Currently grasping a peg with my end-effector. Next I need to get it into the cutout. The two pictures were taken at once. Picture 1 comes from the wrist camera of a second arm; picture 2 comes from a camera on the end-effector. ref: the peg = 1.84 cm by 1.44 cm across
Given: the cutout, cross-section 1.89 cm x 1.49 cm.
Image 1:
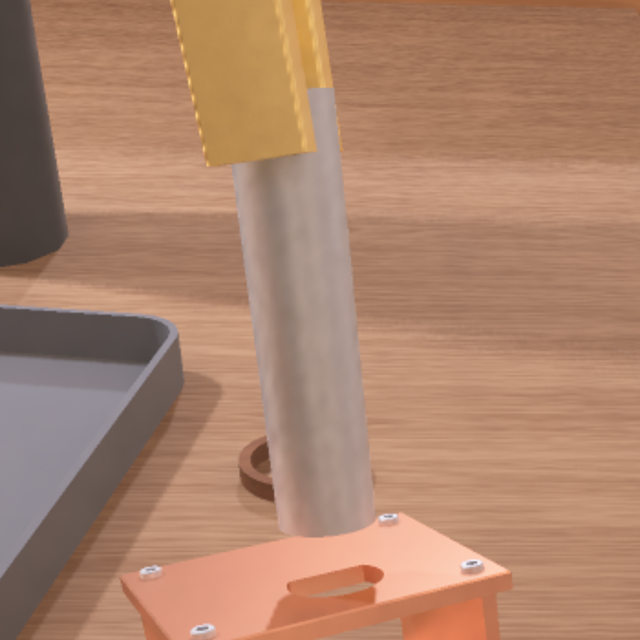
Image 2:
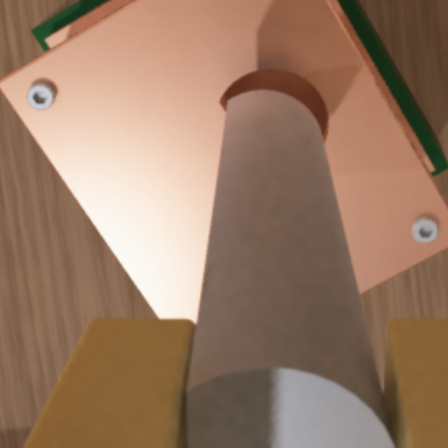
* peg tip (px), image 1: (327, 522)
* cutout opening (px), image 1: (335, 580)
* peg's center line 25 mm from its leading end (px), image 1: (312, 389)
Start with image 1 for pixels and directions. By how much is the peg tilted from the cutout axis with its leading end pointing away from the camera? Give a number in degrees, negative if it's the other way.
2
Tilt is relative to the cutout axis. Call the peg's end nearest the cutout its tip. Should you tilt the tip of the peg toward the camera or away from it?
toward
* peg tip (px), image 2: (263, 148)
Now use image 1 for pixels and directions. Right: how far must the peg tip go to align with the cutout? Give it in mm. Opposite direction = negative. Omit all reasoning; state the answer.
-0.1
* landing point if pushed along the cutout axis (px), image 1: (335, 578)
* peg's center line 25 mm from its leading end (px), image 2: (263, 212)
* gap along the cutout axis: 11.2 mm
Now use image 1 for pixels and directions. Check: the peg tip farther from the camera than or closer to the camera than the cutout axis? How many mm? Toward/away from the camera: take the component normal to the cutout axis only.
1.2 mm farther
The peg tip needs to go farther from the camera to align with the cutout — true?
no
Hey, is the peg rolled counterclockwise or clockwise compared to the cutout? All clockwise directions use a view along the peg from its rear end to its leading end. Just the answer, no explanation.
clockwise
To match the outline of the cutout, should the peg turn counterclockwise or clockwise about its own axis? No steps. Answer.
counterclockwise
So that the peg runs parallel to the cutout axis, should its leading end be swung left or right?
right
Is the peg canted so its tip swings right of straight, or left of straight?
Left
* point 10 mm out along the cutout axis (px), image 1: (327, 530)
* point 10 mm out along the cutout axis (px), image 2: (271, 145)
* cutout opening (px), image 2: (271, 123)
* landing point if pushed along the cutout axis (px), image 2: (264, 124)
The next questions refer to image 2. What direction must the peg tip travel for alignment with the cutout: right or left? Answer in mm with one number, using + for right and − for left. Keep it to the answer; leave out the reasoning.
1.2
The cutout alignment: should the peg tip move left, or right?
right
